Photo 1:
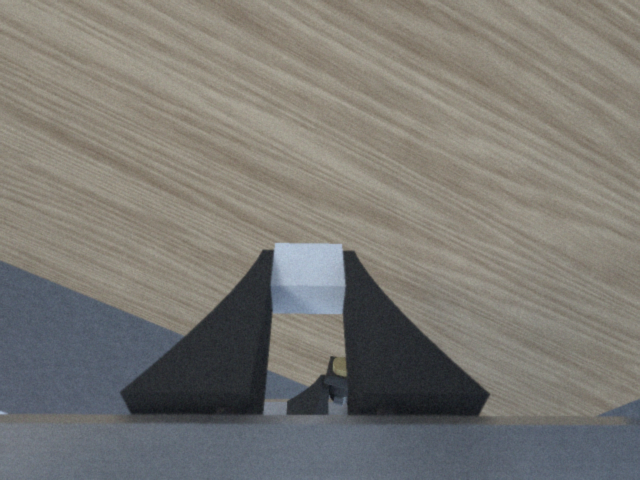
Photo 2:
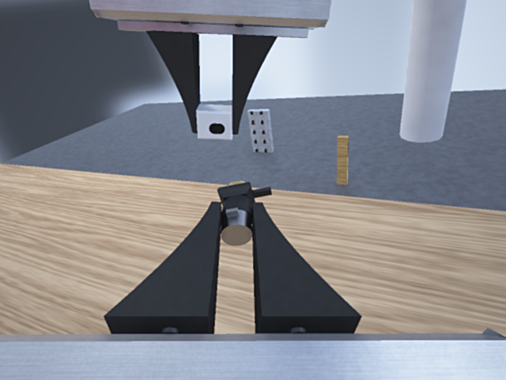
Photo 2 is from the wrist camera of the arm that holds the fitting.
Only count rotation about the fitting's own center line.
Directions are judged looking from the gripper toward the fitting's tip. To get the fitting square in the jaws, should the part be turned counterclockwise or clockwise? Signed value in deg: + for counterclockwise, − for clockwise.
-14
